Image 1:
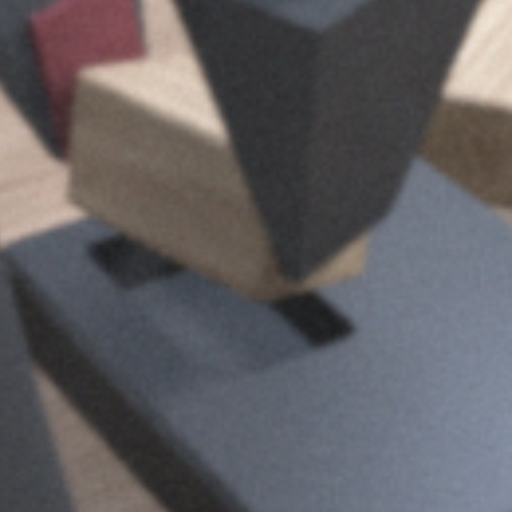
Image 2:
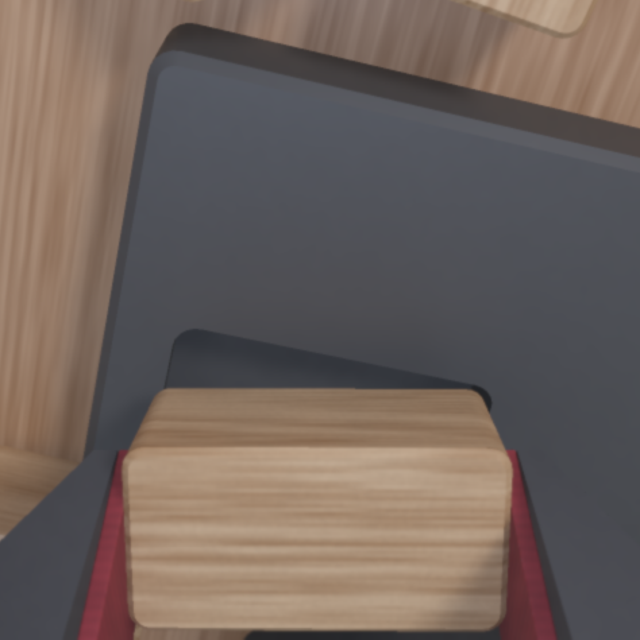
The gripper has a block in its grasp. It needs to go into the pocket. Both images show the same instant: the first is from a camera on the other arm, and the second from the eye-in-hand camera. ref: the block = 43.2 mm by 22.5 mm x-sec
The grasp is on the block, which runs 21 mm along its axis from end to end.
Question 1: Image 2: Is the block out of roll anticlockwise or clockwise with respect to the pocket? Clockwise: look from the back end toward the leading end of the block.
anticlockwise
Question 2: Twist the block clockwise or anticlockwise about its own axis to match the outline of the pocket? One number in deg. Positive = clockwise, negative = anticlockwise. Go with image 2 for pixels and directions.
13
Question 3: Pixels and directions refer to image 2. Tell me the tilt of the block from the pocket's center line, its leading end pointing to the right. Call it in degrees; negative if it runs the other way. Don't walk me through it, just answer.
0
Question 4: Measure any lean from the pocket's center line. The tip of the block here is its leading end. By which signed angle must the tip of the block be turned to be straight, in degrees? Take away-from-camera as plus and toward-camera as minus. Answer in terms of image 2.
-14°
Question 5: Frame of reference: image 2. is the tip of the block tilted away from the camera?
yes
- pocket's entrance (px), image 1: (215, 287)
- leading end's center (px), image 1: (210, 238)
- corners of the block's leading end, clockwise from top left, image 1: (65, 202), (169, 181), (361, 276), (257, 304)
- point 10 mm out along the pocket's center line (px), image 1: (211, 230)
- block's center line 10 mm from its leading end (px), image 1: (218, 174)
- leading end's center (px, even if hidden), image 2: (318, 467)
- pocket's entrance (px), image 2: (319, 428)
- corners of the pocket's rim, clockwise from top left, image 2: (176, 324), (498, 389), (447, 521), (148, 464)
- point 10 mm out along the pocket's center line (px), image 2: (319, 473)
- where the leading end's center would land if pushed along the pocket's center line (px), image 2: (317, 428)
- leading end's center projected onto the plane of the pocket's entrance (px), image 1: (214, 287)
